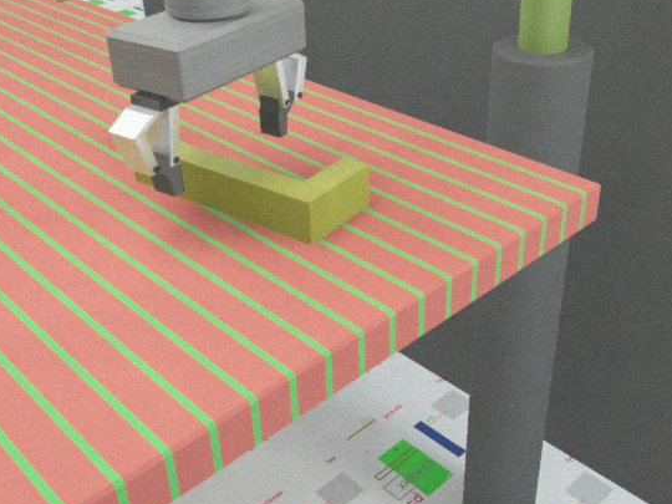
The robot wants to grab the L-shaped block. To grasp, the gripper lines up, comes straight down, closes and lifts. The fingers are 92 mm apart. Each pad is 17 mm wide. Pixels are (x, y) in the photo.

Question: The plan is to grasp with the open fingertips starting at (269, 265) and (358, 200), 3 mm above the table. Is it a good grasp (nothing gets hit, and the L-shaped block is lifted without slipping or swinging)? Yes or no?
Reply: No
